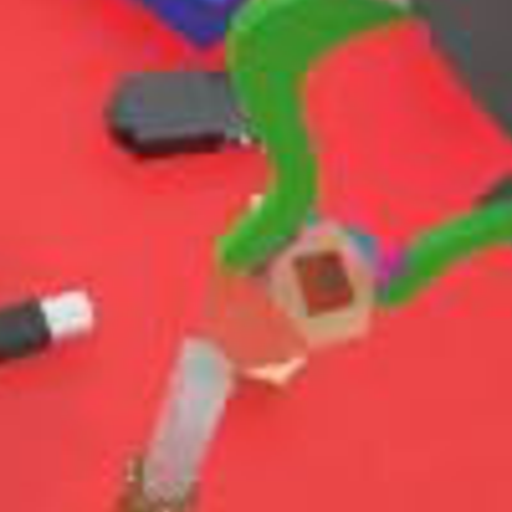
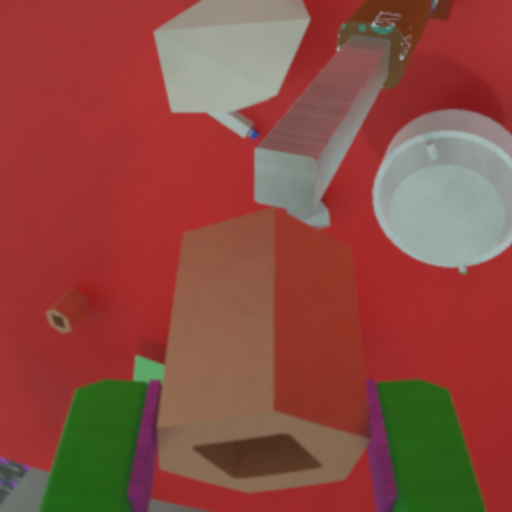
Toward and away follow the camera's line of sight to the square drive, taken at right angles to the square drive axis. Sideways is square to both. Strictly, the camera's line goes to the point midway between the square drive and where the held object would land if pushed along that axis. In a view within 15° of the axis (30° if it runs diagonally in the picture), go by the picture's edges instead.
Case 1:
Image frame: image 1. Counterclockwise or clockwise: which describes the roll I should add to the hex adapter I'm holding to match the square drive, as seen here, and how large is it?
Clockwise, 22°.
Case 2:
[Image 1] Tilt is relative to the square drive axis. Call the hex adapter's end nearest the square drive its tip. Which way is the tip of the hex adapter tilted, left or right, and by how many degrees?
Left, 23 degrees
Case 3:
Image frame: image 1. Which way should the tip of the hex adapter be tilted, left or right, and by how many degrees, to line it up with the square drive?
Right, 23 degrees
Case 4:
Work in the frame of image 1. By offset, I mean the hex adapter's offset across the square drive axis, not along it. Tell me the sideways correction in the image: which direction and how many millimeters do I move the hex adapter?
Left, 4.2 mm
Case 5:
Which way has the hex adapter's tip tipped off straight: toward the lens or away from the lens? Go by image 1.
Away from the lens, by 6°.
